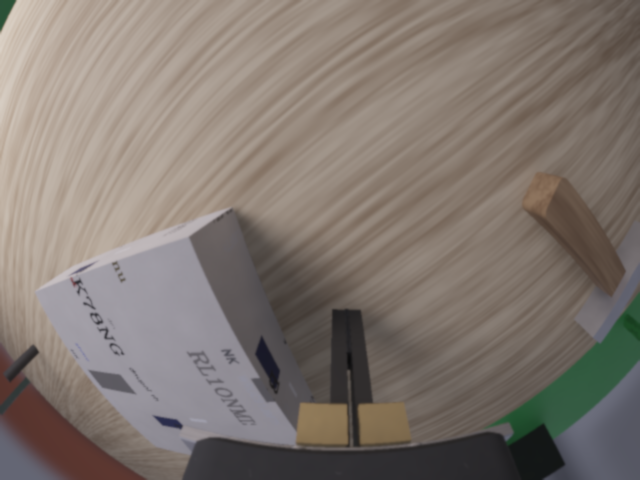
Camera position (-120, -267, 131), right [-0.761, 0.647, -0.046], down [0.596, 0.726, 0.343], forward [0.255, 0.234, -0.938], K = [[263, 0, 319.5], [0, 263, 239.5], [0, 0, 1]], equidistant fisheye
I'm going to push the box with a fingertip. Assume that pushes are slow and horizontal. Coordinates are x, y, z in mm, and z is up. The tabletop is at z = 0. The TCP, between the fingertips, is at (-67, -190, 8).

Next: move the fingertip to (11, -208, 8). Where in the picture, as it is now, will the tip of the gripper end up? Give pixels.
(239, 354)

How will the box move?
It slides along with almost no turn.
